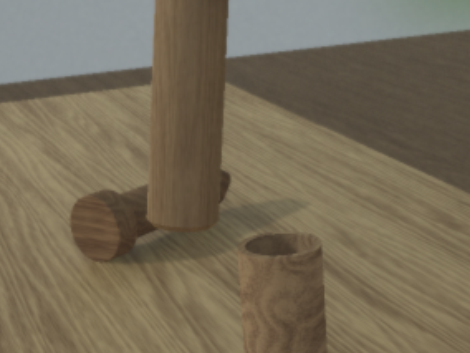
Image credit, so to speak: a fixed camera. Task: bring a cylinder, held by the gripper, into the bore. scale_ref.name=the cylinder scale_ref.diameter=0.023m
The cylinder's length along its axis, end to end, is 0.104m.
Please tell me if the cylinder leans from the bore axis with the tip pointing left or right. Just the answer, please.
Left
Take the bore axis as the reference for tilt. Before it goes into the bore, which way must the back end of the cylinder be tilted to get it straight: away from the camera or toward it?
The back end must be tilted 3° toward the camera.
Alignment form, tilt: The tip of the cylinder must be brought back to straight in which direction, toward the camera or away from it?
The tip must be brought back 3° away from the camera.
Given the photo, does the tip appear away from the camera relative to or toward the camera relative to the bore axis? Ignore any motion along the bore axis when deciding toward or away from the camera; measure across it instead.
Toward
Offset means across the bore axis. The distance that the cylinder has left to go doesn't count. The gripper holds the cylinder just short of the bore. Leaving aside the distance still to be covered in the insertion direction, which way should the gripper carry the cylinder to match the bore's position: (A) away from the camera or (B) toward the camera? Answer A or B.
A
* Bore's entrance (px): [279, 244]
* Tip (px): [182, 224]
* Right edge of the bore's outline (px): [313, 241]
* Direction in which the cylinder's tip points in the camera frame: [-0.05, 0.99, 0.14]
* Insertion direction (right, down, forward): [0.05, 0.98, 0.19]
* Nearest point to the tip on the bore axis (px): [276, 195]
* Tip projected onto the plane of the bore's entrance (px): [186, 277]
